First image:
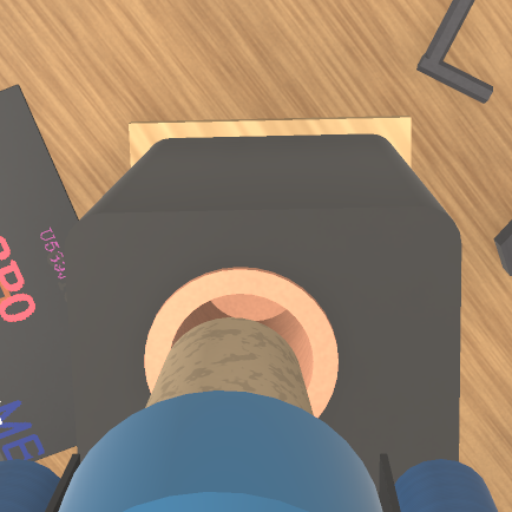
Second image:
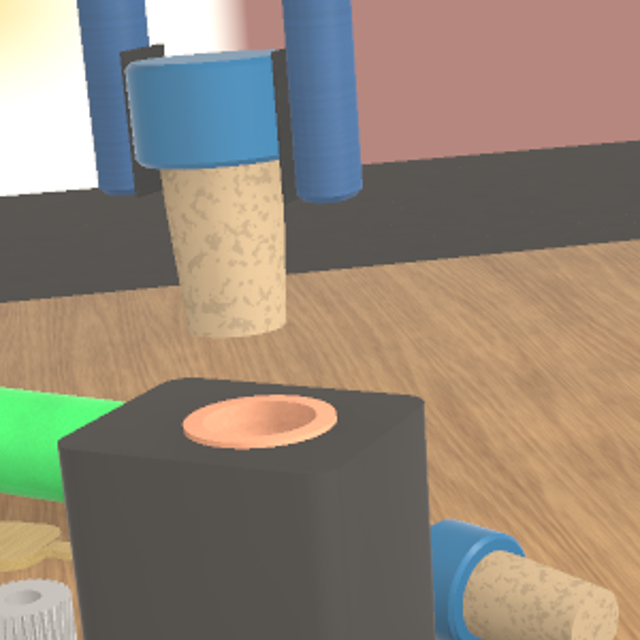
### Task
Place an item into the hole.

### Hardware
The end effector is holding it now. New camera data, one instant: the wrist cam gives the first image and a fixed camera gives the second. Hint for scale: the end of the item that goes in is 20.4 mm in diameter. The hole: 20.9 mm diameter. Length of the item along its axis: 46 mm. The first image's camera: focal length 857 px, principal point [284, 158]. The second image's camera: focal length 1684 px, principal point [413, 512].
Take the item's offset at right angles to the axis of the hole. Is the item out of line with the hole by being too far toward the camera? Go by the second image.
Yes
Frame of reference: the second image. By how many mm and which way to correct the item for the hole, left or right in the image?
3 mm right
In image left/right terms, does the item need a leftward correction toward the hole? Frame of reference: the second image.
No
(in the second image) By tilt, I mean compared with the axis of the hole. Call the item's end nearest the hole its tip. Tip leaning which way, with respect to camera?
Toward the camera.
